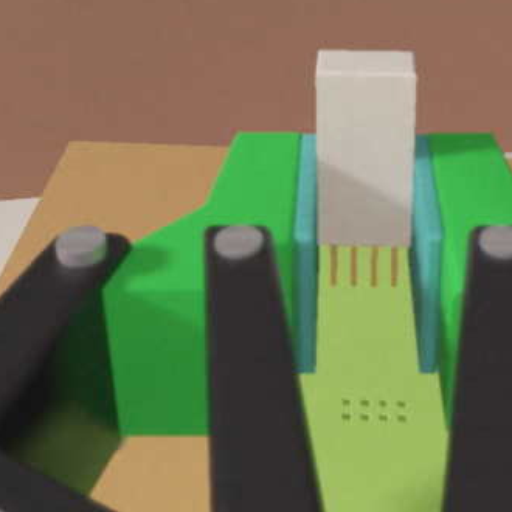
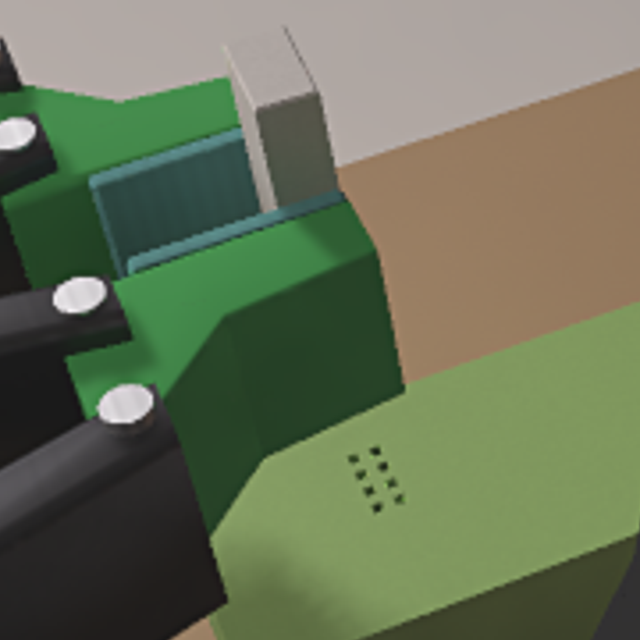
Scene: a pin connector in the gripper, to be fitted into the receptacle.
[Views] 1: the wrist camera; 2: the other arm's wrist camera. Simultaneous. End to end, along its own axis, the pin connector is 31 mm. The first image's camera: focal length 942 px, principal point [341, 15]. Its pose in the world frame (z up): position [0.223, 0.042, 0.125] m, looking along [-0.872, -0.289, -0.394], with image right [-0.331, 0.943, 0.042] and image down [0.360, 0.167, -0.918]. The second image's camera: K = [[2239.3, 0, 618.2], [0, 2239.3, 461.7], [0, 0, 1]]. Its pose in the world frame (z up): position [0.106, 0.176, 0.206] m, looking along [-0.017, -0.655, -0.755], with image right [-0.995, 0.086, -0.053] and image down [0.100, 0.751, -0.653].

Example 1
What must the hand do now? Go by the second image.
Tilt the pin connector's back end 2° toward the camera, pivoting on its tip. Move the pin connector 1.7 mm right and 2.5 mm toward the camera. Then guide it straight in.

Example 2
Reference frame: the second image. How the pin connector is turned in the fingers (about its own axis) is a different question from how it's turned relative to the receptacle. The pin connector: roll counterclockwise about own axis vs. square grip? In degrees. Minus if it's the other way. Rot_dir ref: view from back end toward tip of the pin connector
-2

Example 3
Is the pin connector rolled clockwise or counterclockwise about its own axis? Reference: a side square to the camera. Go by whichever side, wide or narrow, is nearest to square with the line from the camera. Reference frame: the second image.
counterclockwise
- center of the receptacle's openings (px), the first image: [374, 409]
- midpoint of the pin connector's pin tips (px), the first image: [363, 278]
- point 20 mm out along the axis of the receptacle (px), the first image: [383, 292]
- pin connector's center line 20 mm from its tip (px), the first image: [365, 141]
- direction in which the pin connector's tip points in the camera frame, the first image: [0.00, 0.92, 0.39]
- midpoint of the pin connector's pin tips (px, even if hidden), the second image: [325, 313]
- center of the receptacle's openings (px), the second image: [377, 478]
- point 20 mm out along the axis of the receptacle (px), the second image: [350, 349]
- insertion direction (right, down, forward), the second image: [0.05, 0.65, 0.76]
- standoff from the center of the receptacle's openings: 23.2 mm
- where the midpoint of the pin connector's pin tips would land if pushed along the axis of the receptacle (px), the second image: [358, 465]
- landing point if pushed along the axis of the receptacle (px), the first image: [355, 415]
